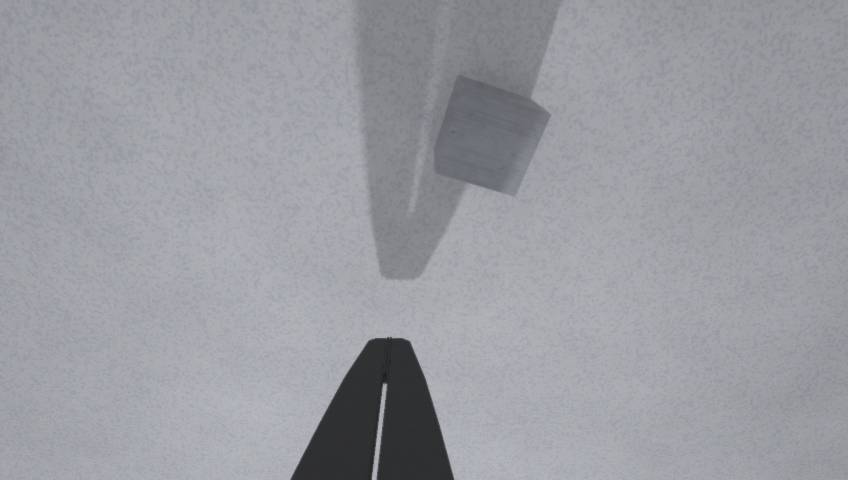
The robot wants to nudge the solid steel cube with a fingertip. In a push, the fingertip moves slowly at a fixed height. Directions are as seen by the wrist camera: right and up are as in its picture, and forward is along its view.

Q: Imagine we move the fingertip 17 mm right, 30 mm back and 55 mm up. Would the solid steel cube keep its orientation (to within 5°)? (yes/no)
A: no

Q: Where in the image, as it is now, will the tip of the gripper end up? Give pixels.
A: [451, 144]

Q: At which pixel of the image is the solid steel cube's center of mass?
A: [485, 133]
